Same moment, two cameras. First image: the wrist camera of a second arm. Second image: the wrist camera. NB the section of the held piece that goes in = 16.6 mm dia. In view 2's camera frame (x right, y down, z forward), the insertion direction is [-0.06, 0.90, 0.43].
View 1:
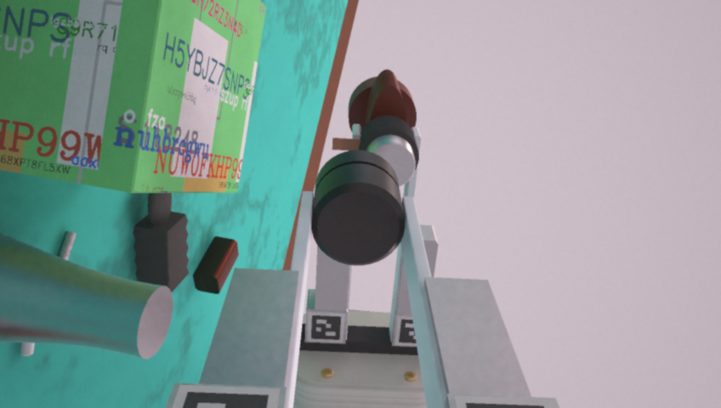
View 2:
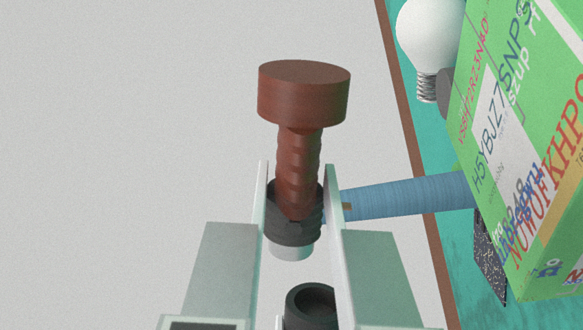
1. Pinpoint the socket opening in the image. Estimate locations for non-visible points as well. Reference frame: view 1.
[356, 188]
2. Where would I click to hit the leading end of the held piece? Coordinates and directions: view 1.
[390, 166]
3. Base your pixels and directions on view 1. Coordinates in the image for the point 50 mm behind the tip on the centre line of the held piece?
[382, 118]
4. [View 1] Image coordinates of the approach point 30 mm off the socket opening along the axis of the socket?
[355, 150]
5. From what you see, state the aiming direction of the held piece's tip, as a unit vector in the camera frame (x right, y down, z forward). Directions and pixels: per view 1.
[0.01, 0.44, -0.90]
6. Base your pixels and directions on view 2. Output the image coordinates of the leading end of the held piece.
[290, 248]
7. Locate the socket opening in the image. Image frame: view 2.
[316, 301]
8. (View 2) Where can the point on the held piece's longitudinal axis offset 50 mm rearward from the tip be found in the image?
[301, 114]
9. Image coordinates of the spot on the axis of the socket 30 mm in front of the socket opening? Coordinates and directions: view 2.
[323, 236]
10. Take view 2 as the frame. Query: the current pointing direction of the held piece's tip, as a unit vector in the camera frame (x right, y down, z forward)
[-0.06, 0.90, 0.43]
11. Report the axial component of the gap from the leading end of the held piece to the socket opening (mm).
27 mm
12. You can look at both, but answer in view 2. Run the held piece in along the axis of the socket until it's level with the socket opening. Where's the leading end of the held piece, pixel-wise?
[285, 306]
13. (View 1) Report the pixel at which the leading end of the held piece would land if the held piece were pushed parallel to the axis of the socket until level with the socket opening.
[396, 201]
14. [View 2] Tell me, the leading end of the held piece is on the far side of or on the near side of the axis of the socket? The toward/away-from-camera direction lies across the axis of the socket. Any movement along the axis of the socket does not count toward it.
Near side
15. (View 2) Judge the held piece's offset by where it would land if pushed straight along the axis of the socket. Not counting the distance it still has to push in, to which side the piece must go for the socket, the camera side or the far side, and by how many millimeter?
To the far side, 5 mm.
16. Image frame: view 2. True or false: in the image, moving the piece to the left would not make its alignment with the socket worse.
False
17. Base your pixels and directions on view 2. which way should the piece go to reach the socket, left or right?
right
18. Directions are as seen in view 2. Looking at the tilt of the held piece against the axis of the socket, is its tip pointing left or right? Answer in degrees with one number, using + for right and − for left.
0
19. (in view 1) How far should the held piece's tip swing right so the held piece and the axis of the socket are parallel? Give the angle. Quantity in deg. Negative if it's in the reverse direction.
0
